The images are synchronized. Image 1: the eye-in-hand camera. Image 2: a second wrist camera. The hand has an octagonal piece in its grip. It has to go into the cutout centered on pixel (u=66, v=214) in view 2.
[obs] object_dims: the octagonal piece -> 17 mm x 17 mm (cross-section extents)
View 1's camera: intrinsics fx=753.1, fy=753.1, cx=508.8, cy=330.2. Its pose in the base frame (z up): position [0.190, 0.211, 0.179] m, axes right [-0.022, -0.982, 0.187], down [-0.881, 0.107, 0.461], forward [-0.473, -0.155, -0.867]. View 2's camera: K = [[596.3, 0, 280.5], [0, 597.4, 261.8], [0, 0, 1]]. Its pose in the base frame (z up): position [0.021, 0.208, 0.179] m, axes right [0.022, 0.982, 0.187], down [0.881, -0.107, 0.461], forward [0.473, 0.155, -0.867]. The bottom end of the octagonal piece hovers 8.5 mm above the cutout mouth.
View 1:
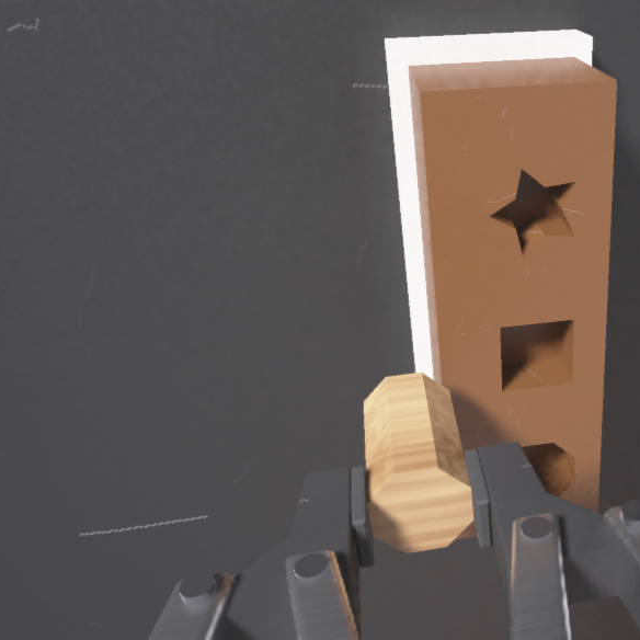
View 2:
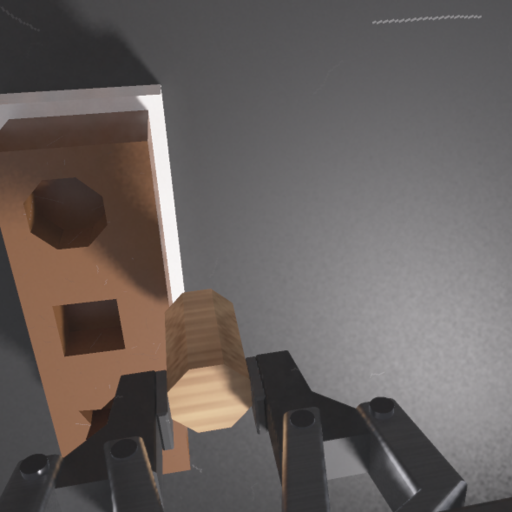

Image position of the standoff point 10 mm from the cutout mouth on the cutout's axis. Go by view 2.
(60, 232)
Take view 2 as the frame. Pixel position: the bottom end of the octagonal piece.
(200, 319)
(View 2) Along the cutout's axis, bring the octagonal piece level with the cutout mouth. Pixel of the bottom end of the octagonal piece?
(198, 301)
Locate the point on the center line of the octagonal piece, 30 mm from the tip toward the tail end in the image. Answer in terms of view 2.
(210, 397)
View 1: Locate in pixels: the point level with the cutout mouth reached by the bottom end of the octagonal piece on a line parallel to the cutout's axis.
(405, 388)
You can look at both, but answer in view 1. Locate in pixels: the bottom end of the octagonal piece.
(408, 410)
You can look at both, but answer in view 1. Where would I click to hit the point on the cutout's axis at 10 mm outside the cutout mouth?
(547, 503)
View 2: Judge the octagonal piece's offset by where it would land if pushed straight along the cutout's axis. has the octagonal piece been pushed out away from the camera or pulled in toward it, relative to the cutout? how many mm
pushed out away from the camera, 22.7 mm
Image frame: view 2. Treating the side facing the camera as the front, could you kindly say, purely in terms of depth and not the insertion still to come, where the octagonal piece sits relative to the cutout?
Behind it
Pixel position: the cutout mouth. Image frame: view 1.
(538, 475)
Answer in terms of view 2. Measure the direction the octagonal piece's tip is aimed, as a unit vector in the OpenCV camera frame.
[-0.19, -0.46, 0.87]
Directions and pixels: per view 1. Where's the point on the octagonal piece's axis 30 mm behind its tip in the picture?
(421, 509)
